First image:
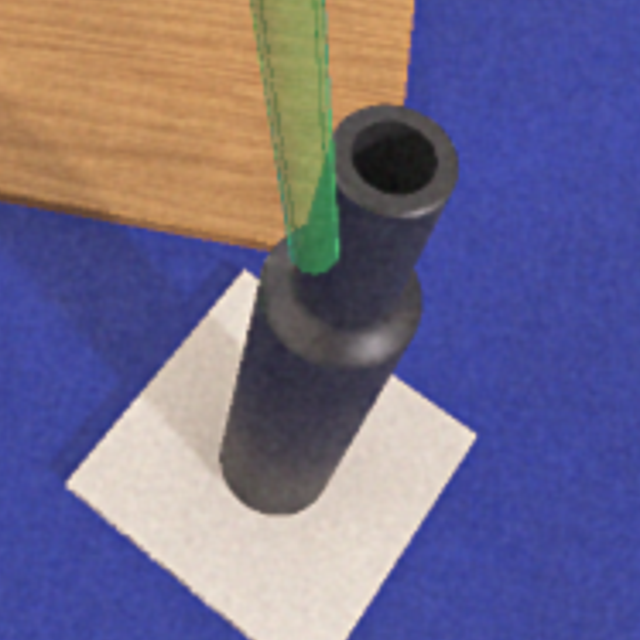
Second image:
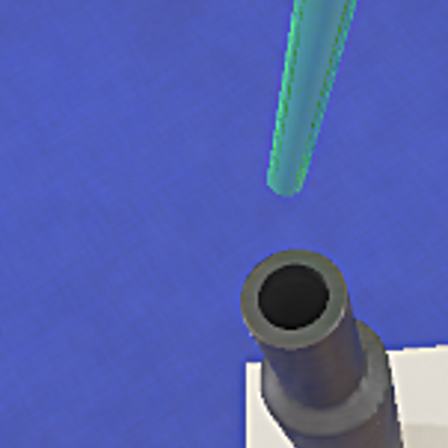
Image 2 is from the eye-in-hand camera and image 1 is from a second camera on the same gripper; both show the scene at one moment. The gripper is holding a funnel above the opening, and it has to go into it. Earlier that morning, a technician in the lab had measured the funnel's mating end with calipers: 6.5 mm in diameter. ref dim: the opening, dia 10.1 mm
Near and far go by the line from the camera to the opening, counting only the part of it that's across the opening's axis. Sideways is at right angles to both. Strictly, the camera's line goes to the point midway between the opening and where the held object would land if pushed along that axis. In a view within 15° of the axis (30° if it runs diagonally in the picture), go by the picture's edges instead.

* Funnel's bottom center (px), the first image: (314, 253)
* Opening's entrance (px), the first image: (394, 157)
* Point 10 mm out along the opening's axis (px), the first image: (412, 110)
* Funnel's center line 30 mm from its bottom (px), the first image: (292, 51)
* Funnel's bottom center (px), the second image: (285, 180)
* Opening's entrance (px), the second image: (293, 296)
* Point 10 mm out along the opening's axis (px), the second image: (282, 268)
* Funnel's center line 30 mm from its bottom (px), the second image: (312, 60)
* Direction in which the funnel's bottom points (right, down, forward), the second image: [-0.25, 0.41, 0.87]
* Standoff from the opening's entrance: 2.9 mm
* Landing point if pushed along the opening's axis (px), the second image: (288, 189)
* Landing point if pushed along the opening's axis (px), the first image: (310, 264)
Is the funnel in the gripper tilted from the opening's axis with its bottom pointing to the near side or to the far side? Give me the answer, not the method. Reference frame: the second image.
Far side
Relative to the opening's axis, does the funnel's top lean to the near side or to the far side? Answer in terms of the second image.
Near side
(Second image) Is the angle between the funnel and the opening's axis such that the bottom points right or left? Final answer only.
Left
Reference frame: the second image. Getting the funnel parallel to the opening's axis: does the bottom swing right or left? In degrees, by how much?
Right, 14 degrees
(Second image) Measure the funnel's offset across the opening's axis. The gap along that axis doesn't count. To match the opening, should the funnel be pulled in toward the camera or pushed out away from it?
Pulled in
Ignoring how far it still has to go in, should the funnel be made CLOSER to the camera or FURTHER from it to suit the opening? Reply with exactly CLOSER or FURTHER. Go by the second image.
CLOSER
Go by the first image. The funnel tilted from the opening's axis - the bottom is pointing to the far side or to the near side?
Near side
